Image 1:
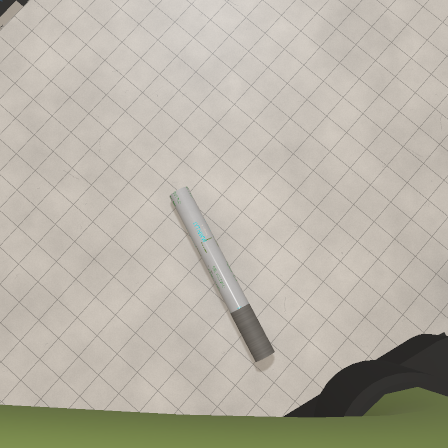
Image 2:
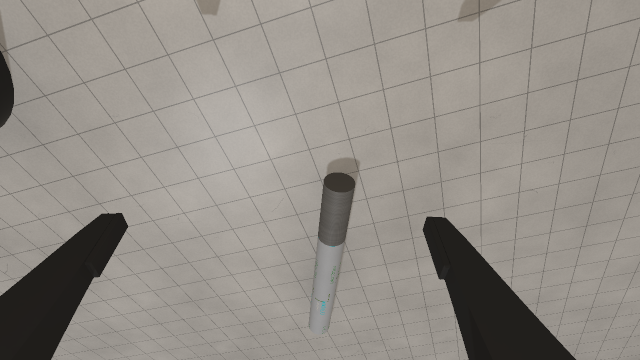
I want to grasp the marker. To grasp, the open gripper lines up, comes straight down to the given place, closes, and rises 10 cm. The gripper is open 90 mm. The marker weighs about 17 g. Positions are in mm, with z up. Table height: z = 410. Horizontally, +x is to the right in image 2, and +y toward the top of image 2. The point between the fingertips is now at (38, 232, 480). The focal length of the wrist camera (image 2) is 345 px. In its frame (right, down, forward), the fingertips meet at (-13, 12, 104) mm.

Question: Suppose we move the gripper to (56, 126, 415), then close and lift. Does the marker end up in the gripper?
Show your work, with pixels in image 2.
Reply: Open fingertips: (257, 263) and (397, 264)
Their height above the table: 5 mm
Way in: clear.
The fingers overlap it by 12 mm from their tips.
Width at the pads: 15 mm
Once gripped, the pads press on it head-on.
Weight: about 17 g
Center of mass: (327, 267), 1 mm horizontally from the middle of where it's gripped
The pads can hold that.
Answer: Yes

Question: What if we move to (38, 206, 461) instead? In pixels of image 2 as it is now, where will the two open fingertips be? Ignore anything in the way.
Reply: (169, 230) and (400, 233)

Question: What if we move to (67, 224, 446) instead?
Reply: (244, 169) and (472, 172)
